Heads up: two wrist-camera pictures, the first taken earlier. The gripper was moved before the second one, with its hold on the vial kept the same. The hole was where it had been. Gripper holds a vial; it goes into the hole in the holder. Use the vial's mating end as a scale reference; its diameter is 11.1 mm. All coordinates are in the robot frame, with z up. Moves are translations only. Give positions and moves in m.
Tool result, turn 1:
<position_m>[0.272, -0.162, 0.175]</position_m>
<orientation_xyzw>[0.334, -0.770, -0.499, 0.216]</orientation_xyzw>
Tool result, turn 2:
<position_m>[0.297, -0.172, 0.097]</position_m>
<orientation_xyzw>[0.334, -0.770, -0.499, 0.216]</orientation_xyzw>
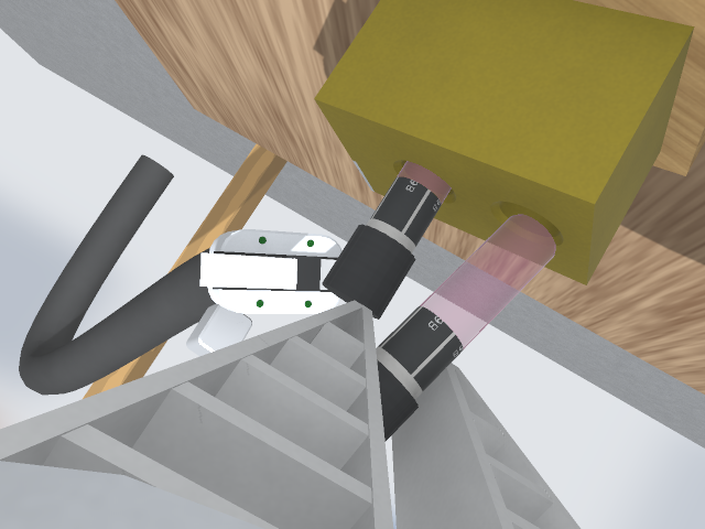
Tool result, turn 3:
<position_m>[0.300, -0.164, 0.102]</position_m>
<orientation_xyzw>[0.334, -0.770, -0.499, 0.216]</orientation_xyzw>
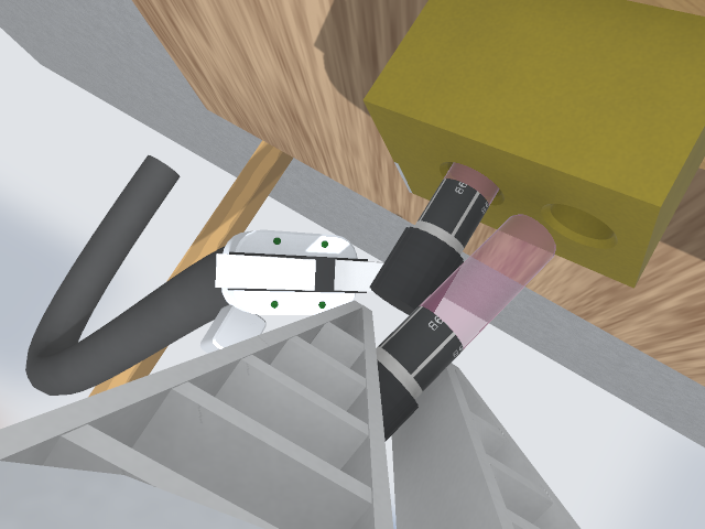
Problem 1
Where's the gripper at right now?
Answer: [0.300, -0.164, 0.102]
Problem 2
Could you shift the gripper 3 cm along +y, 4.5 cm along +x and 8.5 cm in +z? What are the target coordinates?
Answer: [0.345, -0.134, 0.187]
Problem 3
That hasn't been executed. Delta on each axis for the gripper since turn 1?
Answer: [0.028, -0.002, -0.073]
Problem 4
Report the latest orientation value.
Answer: [0.334, -0.770, -0.499, 0.216]
